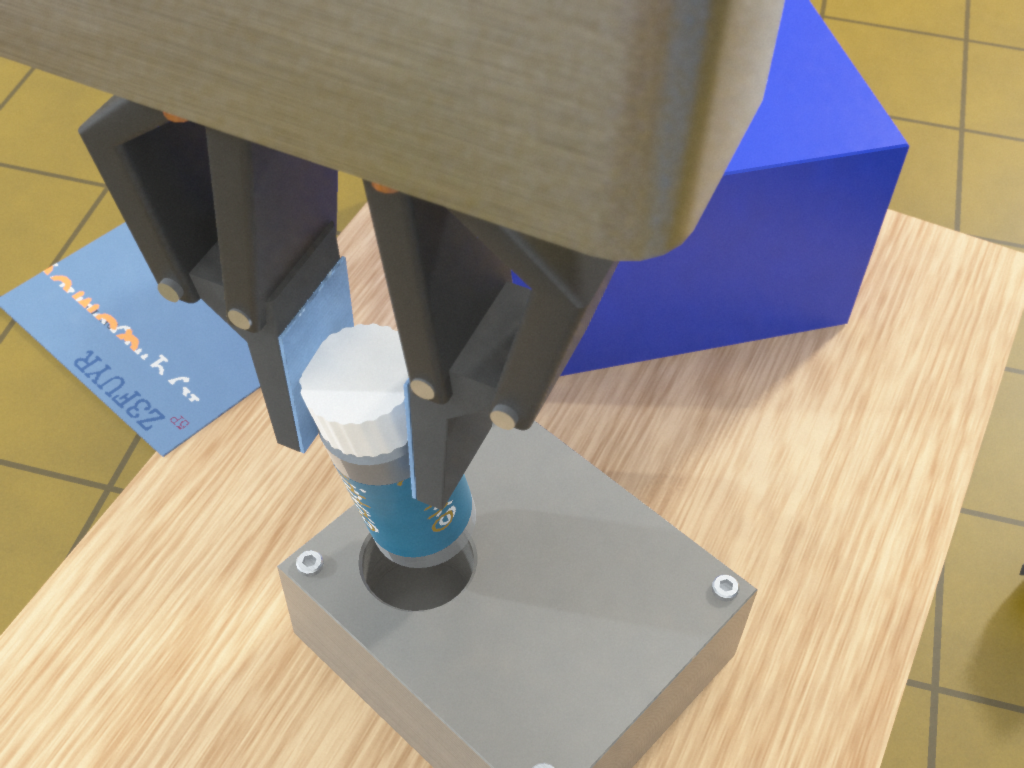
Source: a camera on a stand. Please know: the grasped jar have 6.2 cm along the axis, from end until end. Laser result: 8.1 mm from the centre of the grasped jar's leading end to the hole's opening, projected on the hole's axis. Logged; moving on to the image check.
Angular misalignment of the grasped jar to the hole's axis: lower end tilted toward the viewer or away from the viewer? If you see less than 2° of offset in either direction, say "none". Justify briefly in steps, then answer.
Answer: Lower end at (425, 523)
50 mm back along its center line: (374, 407)
If it were straight, that would be at (416, 389)
The difference has a component of 12.7 px toward the viewer
At about 3.92 px/mm, that's 12.7 / 3.92 = 3.2 mm
Its top leans asin(3.2 / 50) = 4° that way, so its lower end points away from the viewer
=> Away
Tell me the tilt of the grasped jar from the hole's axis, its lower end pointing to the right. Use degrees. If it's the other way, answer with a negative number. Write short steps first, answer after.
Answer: Lower end at (425, 523)
50 mm back along its center line: (374, 407)
If it were straight, that would be at (416, 389)
The difference has a component of 43.5 px to the left
At about 5.03 px/mm, that's 43.5 / 5.03 = 8.6 mm
Its top leans asin(8.6 / 50) = 10° that way, so its lower end points to the right
=> +10
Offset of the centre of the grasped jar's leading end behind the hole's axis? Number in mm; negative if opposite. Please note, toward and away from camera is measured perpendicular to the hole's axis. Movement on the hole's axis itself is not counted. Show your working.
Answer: Lower end at (425, 523), hole at (418, 559)
Gap along the axis ≈ 8.1 mm
Pushed straight in, it lands at (427, 541)
Its miss has a component of 16.5 px away from the viewer
Scale that way ≈ 3.65 px/mm
Offset = 16.5 / 3.65 = 4.5 mm
=> +4.5
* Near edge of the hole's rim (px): (421, 608)
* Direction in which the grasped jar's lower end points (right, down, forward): [0.15, 0.55, 0.82]
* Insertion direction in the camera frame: [-0.02, 0.63, 0.78]
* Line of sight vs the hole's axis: 31°
